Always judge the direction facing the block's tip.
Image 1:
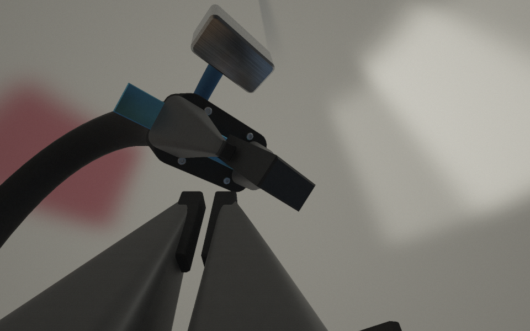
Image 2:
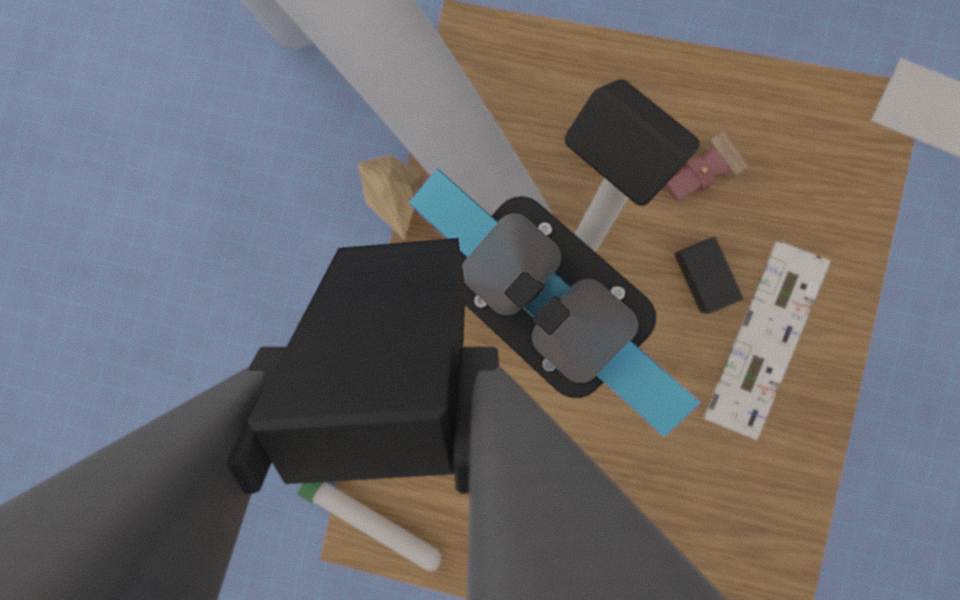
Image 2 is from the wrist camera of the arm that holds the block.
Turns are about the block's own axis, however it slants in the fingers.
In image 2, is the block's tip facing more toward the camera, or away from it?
Away
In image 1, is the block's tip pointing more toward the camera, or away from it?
Toward
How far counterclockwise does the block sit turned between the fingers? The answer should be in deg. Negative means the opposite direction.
-5.2
